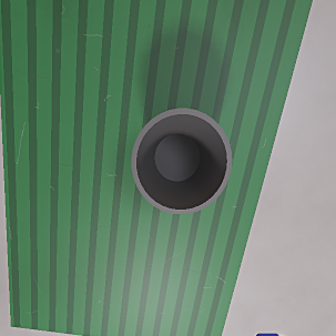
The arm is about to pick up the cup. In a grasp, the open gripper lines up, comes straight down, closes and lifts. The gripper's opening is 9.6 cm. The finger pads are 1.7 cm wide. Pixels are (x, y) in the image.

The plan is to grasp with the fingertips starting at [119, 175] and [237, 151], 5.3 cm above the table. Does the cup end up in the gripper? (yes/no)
yes
